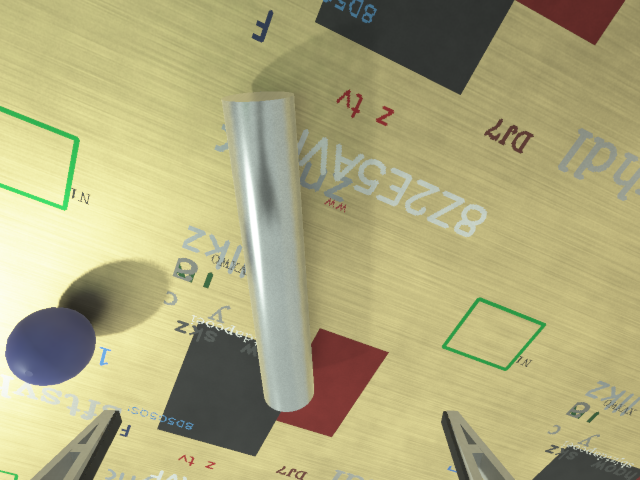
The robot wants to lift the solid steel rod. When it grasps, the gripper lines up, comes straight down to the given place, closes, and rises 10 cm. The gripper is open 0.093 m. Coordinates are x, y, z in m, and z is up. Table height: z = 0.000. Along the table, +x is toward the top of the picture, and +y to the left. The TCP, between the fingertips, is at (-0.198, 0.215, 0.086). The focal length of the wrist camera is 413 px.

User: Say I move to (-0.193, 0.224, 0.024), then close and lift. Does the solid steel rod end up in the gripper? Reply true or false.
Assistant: false

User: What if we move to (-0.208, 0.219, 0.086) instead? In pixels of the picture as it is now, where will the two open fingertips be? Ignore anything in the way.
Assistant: (113, 439) and (422, 439)

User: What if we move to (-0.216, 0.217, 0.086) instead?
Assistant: (125, 456) and (425, 457)

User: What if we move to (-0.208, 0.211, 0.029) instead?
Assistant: (193, 320) and (411, 321)

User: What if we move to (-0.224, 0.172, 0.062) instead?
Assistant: (280, 409) and (529, 410)

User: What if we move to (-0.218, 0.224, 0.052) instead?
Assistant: (147, 379) and (388, 379)

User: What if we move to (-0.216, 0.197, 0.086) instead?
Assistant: (191, 456) and (491, 456)

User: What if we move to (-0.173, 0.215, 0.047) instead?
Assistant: (154, 270) and (420, 271)
